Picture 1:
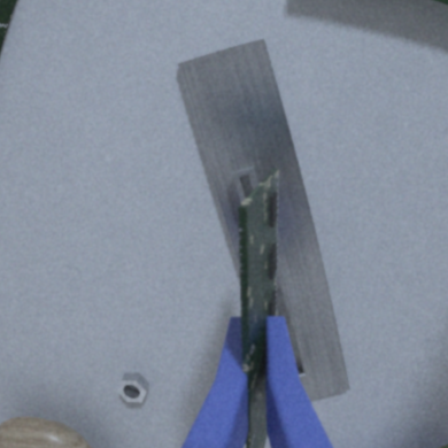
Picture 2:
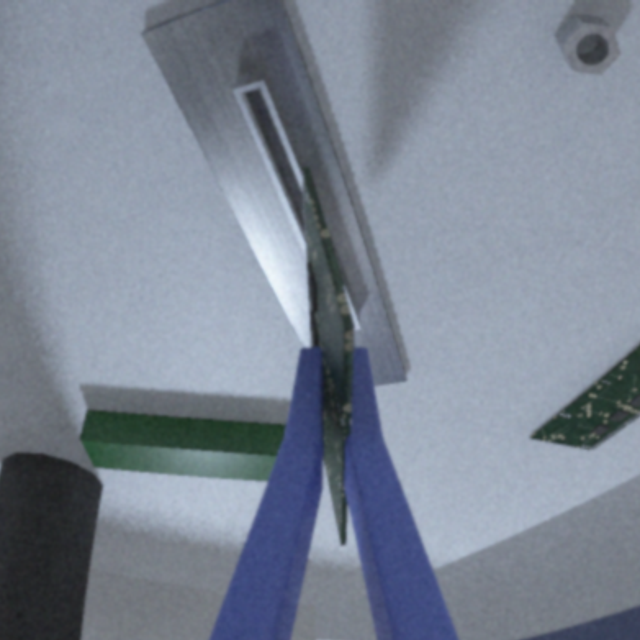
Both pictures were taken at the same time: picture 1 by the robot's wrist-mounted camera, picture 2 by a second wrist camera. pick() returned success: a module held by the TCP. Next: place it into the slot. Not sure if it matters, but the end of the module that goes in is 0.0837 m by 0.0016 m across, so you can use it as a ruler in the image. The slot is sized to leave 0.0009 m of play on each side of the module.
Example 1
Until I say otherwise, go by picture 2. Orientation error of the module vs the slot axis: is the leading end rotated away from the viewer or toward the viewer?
Away
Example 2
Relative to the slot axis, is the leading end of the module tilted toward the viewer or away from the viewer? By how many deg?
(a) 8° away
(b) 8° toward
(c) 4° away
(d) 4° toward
c
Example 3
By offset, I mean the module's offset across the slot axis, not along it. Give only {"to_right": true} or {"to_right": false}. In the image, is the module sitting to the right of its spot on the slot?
{"to_right": true}
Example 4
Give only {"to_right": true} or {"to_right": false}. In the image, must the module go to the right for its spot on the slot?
{"to_right": false}
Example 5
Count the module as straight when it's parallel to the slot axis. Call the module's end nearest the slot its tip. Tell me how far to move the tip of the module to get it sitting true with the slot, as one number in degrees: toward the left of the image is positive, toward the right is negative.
-10°
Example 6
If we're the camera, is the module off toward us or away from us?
away from us
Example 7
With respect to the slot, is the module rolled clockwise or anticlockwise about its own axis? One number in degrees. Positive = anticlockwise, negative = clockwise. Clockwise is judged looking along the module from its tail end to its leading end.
-16
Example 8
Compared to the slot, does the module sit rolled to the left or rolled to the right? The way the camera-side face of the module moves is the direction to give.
Right
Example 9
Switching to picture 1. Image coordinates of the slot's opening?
[275, 286]
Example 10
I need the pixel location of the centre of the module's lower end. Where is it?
[274, 303]
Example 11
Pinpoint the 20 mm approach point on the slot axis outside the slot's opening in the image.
[277, 310]
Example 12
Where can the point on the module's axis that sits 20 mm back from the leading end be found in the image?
[263, 338]
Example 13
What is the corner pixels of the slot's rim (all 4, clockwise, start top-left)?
[239, 178], [249, 176], [304, 373], [296, 375]
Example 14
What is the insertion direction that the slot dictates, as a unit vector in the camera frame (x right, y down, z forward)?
[0.00, -0.34, 0.94]
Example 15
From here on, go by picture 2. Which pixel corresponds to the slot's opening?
[308, 228]
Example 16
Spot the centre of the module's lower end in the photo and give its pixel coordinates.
[312, 315]
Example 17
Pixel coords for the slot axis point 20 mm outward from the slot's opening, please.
[305, 281]
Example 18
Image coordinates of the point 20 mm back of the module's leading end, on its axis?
[325, 379]
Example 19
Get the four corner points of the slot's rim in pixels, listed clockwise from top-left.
[244, 95], [258, 91], [353, 325], [342, 327]
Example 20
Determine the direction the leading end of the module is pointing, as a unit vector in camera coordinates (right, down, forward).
[-0.18, -0.79, 0.58]
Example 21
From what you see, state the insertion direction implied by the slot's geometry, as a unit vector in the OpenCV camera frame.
[0.00, -0.84, 0.55]
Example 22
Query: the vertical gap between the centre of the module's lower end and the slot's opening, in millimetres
26
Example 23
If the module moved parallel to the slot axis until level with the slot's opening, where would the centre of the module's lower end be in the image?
[314, 243]
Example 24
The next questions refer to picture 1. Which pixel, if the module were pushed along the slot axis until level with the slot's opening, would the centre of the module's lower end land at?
[271, 272]
